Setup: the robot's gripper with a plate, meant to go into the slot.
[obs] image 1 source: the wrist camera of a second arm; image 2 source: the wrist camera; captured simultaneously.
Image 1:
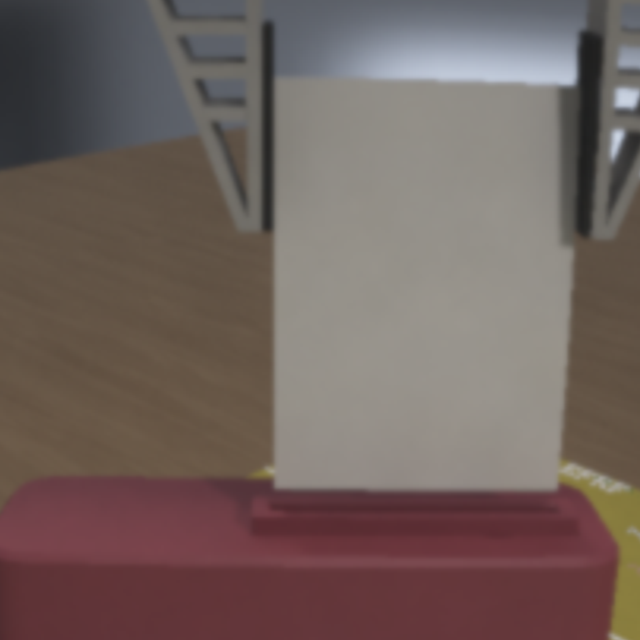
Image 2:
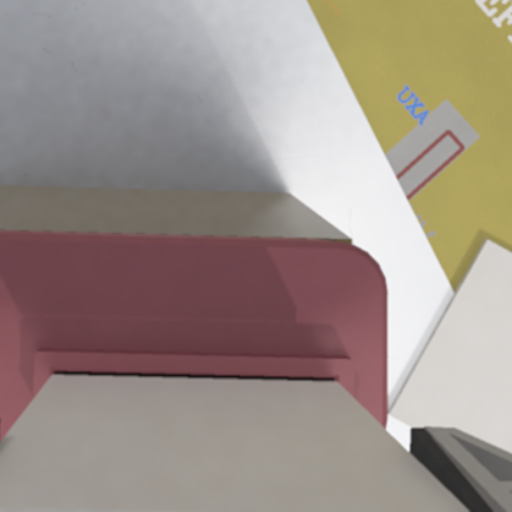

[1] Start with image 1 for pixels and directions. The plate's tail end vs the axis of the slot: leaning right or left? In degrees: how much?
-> 0°
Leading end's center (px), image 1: (416, 488)
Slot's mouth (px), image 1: (415, 507)
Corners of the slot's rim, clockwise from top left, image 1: (271, 503), (554, 504), (557, 511), (271, 510)
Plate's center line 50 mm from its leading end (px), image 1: (425, 209)
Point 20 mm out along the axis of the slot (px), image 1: (419, 401)
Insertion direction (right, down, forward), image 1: [0.00, 0.95, 0.30]
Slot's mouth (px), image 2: (194, 384)
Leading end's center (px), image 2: (194, 386)
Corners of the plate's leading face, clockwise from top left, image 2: (52, 374), (337, 381), (337, 397), (51, 390)
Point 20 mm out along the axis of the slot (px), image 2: (197, 407)
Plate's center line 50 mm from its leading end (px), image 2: (205, 463)
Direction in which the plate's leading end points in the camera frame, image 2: [-0.01, 0.10, 1.00]
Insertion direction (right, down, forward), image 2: [-0.01, 0.10, 0.99]
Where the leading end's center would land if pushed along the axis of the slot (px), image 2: (194, 382)
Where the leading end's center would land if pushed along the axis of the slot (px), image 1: (415, 507)
